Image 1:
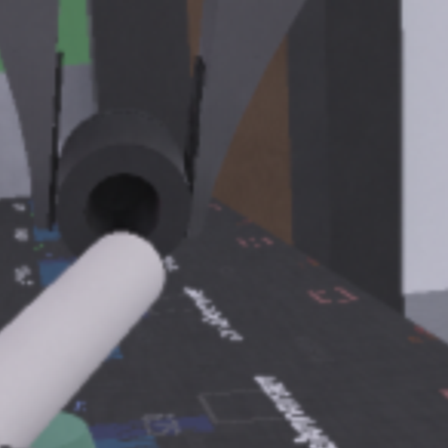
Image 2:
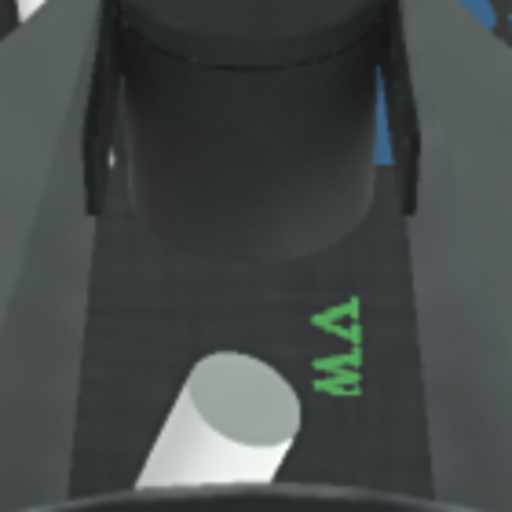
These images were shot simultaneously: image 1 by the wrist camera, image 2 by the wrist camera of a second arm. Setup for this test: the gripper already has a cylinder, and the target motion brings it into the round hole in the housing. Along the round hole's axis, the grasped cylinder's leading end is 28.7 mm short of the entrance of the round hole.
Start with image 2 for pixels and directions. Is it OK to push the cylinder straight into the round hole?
Not yet. Tilt the cylinder's back end 21° right, pivoting on its tip. Shift the cylinder 0.6 mm right. Then slide it straight in.
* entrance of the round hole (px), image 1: (123, 210)
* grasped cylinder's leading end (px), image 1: (124, 272)
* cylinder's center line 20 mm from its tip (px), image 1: (78, 321)
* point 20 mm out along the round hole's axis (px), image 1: (127, 251)
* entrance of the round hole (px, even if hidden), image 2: (251, 182)
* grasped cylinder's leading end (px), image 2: (245, 399)
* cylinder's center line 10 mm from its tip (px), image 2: (212, 461)
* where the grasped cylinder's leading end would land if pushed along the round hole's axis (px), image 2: (244, 181)
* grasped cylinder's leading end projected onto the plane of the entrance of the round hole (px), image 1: (119, 211)
